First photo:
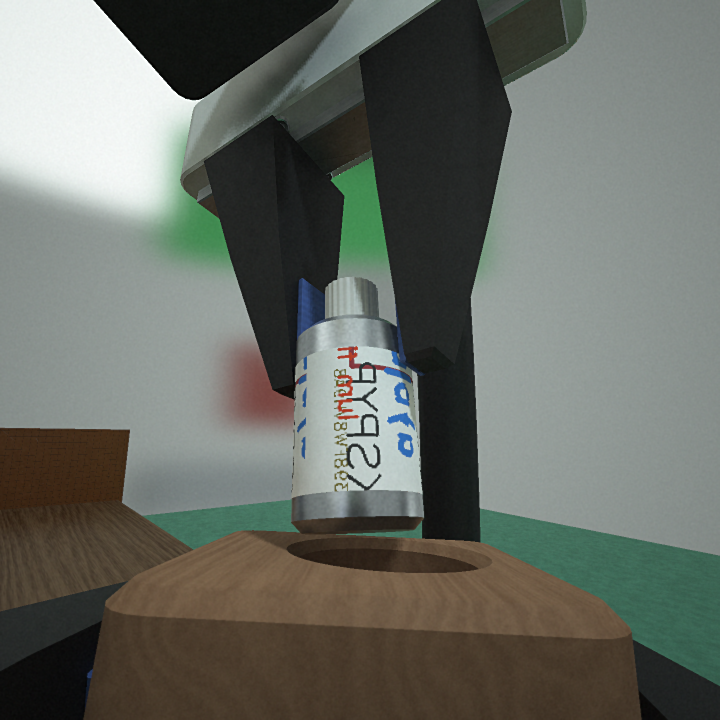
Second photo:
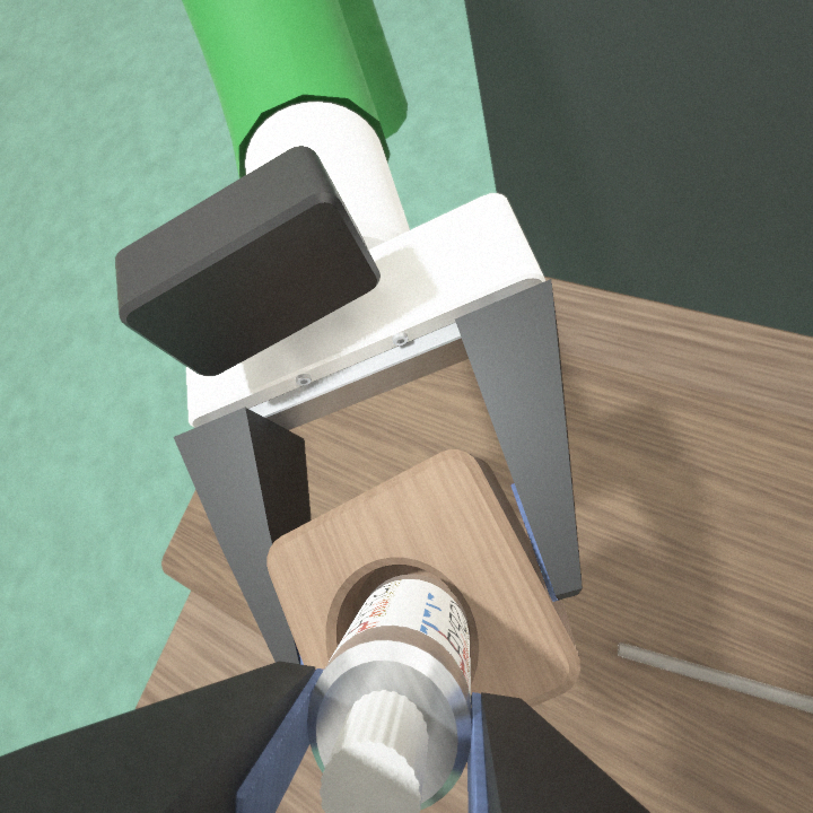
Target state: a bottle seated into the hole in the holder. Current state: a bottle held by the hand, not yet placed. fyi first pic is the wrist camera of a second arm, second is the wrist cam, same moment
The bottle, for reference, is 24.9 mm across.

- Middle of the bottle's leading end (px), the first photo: (358,532)
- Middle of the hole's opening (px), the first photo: (387,551)
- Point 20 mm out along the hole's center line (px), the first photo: (390,443)
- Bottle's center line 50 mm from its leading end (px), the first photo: (351,301)
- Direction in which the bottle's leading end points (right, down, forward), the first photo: [0.03, 0.92, -0.40]
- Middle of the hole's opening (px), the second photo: (399,639)
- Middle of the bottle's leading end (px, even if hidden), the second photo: (414,627)
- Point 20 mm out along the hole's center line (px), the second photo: (372,671)
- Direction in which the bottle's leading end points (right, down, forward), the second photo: [0.12, 0.07, 0.99]
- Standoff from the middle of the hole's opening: 3.3 mm
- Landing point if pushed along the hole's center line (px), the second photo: (417,623)
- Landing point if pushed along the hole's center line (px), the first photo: (357,551)

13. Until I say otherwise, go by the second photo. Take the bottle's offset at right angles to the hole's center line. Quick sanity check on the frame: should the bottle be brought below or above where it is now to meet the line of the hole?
Below

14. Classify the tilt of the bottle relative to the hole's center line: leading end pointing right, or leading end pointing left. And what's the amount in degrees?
Left, 7.4°

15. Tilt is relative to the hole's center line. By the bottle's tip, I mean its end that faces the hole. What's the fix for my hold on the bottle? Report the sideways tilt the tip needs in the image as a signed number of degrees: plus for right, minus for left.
7.4°

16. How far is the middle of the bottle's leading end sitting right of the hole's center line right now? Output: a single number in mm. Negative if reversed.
4.5

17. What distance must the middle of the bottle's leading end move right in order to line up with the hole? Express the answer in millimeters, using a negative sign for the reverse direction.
-4.5

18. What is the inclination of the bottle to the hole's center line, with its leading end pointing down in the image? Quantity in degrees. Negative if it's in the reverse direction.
-4.8

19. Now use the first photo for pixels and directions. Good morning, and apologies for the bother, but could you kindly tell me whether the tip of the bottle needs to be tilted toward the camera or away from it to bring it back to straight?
Away
